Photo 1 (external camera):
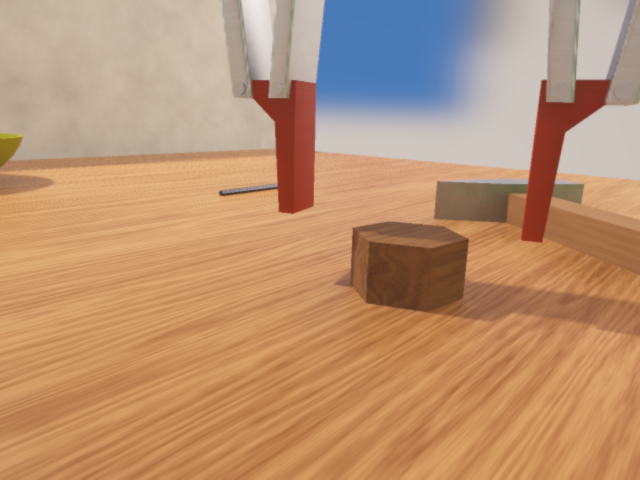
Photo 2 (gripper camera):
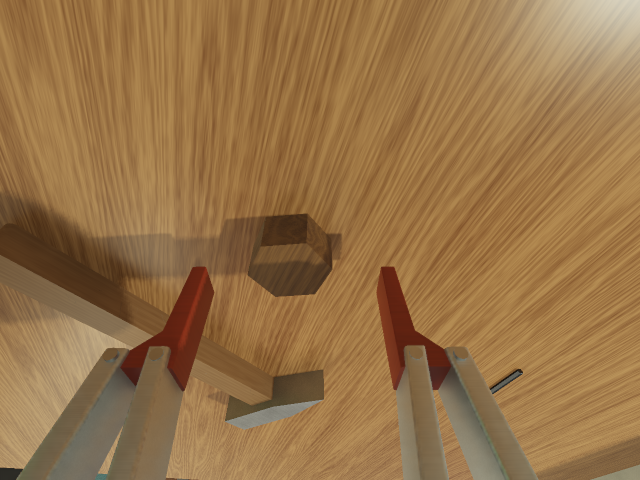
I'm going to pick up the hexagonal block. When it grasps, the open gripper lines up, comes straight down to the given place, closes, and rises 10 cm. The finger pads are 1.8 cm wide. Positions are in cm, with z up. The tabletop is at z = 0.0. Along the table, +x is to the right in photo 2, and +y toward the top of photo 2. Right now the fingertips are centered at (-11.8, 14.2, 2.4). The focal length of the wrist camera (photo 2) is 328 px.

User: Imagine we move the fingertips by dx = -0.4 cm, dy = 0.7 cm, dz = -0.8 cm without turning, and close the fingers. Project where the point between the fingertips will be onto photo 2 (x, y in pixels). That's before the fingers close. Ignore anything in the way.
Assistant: (285, 256)

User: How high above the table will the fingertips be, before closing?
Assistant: 1.6 cm

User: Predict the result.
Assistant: It's held firmly, and lifts cleanly.
